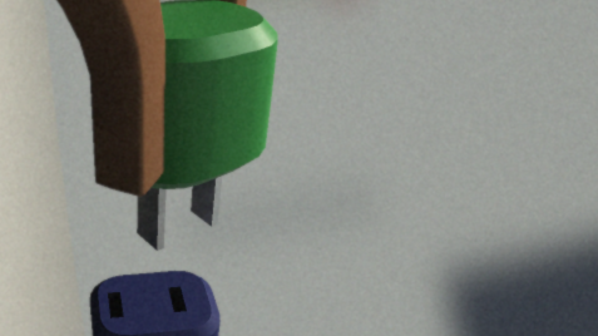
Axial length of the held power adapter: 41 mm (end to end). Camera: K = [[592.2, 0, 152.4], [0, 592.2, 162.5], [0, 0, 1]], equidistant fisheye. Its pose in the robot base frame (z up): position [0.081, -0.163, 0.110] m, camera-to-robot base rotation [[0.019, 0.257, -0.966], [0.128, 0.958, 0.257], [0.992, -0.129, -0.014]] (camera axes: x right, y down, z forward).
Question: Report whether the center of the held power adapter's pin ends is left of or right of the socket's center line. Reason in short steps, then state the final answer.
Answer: Tip at [177, 230], socket at [146, 302]
Gap along the axis ≈ 17.6 mm
Pushed straight in, it lands at [174, 298]
Its miss has a component of 28.2 px right
Scale that way ≈ 4.9 px/mm
Offset = 28.2 / 4.9 = 5.8 mm
Answer: Right

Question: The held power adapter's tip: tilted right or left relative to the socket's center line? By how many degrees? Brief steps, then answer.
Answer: Tip at [177, 230]
30 mm back along its center line: [185, 80]
If it were straight, that would be at [183, 81]
The difference has a component of 2.1 px right
At about 6.19 px/mm, that's 2.1 / 6.19 = 0.3 mm
Its tail end leans asin(0.3 / 30) = 1° that way, so its tip points left
Answer: Left, 1 deg

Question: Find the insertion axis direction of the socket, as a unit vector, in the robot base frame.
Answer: [-0.27, 0.95, -0.13]

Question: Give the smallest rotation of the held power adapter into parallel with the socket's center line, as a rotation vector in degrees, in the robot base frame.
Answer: [1, 0, 0]

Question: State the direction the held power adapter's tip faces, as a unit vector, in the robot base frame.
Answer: [-0.27, 0.95, -0.14]

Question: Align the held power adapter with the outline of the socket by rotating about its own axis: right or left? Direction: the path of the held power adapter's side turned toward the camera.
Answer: Left

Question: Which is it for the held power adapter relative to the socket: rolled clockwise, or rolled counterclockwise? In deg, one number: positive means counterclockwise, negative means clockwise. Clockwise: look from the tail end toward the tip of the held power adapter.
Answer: 28

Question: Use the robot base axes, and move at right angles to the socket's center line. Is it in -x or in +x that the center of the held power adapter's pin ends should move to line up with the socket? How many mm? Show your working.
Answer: Move right ≈ -5.8 mm, along [0.04, 0.14, 0.99]
Move away from the camera ≈ -1.2 mm, along [-0.96, -0.26, 0.08]
x: -5.8 × 0.04 + -1.2 × -0.96 = 0.9 mm
Answer: +x, 0.9 mm

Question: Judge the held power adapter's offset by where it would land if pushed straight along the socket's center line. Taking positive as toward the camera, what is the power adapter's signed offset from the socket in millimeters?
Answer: -1.2 mm

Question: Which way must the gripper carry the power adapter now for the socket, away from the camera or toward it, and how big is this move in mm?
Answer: Toward the camera, 1.2 mm.

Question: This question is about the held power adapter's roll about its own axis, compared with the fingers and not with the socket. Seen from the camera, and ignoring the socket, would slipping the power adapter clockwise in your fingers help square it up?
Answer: No

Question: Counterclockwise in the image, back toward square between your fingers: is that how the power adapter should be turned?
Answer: Yes

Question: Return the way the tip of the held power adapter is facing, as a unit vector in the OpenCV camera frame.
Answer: [-0.02, 0.86, 0.50]

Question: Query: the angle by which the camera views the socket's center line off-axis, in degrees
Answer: 46 deg
